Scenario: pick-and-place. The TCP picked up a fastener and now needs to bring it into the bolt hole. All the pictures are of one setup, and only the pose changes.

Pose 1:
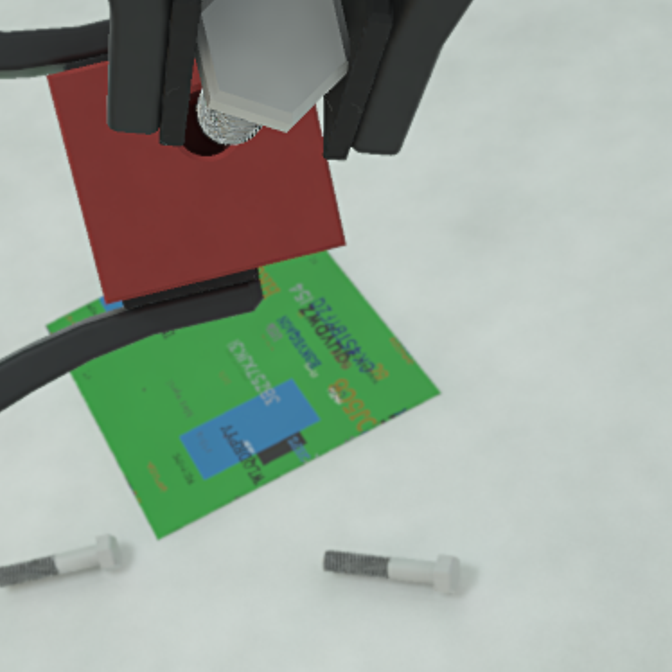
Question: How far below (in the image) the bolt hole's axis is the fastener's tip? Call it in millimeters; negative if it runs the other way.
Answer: 0.7
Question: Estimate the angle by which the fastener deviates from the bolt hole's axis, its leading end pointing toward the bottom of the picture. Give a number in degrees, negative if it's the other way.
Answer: 3
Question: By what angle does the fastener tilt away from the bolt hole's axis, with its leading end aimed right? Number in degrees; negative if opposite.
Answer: -1
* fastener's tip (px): [230, 110]
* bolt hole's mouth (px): [206, 122]
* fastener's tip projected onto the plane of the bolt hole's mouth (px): [215, 128]

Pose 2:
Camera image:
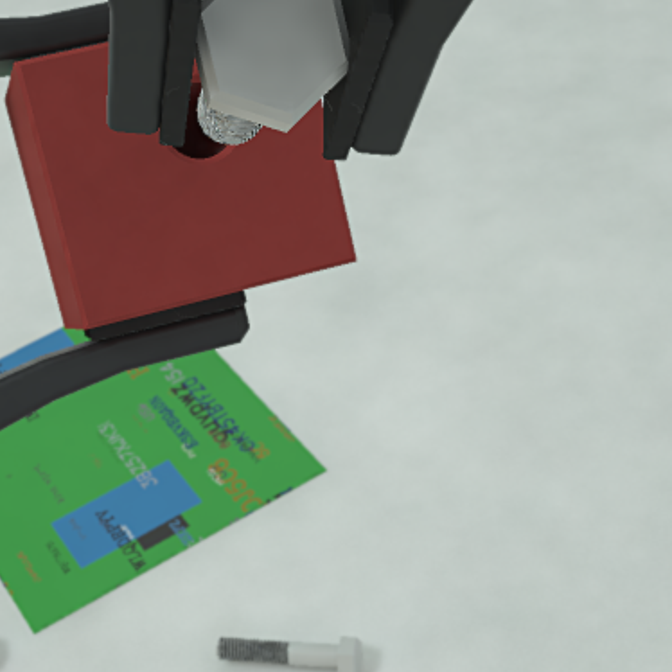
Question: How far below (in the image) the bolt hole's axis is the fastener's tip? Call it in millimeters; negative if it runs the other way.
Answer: 0.1
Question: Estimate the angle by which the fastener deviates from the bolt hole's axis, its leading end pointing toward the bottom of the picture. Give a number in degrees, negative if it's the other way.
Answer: -1
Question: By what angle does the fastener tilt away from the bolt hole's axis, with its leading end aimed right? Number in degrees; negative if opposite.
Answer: 7
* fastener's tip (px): [230, 110]
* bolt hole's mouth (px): [199, 119]
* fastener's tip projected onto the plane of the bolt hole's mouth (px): [216, 121]

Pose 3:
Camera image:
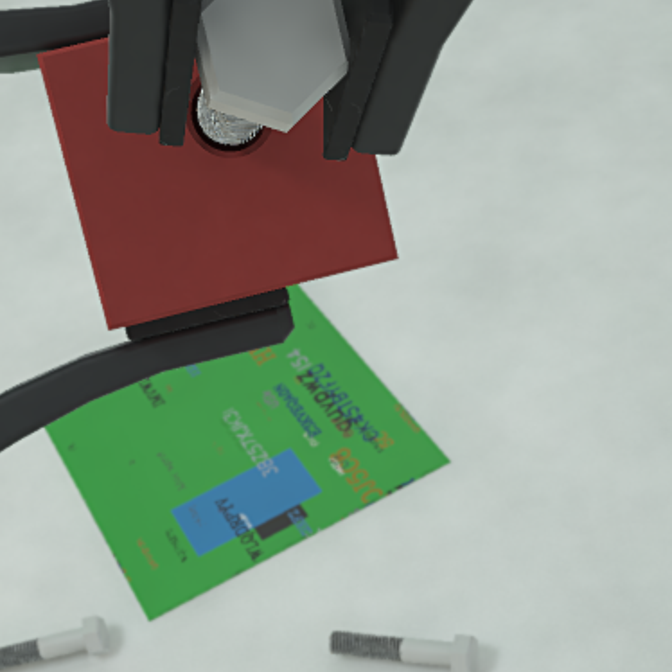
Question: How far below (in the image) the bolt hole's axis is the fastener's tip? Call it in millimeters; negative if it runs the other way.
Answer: 0.0
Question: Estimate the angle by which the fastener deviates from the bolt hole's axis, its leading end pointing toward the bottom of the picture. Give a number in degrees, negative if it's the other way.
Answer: 0
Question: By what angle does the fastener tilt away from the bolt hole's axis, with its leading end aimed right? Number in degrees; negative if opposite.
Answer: 0
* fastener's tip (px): [230, 110]
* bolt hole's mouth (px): [230, 111]
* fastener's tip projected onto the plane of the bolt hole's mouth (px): [230, 111]

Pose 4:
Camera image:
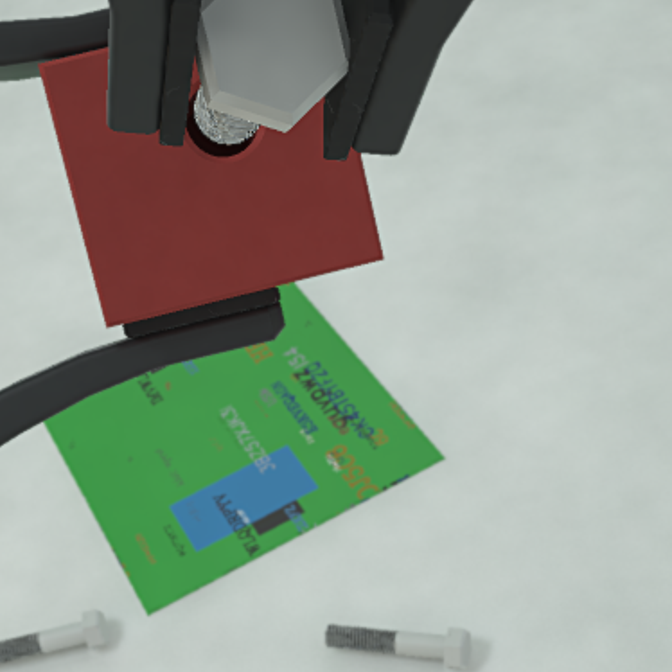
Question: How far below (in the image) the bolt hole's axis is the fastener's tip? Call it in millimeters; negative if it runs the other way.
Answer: 0.1
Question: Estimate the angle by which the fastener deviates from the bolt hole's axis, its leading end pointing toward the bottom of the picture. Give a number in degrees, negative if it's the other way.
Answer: 0
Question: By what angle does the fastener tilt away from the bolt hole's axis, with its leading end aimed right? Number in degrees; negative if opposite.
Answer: 0
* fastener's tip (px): [227, 110]
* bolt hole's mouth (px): [222, 118]
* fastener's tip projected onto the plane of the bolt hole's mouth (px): [222, 118]

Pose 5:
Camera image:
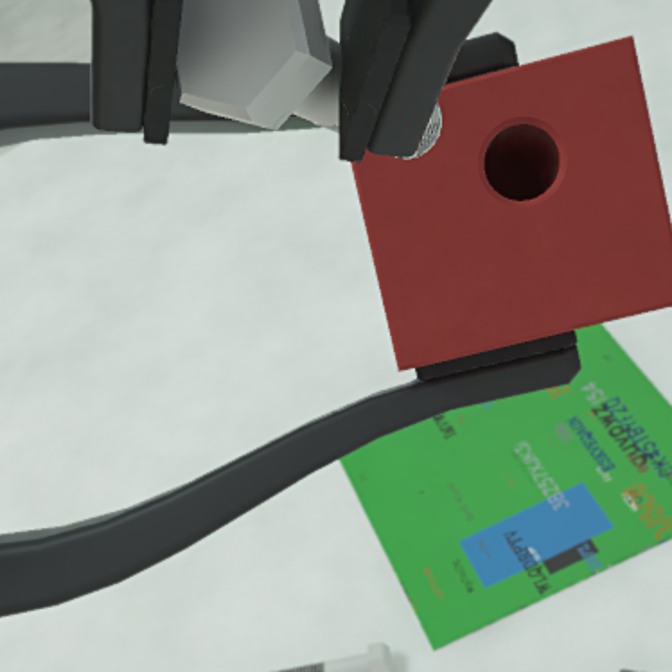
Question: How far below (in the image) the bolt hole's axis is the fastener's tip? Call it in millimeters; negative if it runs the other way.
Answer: -3.2
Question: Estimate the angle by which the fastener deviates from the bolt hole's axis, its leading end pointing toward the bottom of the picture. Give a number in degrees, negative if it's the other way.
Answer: 2
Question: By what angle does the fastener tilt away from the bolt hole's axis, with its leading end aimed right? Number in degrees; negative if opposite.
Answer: 18
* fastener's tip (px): [410, 124]
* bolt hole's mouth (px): [522, 161]
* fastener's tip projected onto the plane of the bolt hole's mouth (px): [410, 136]
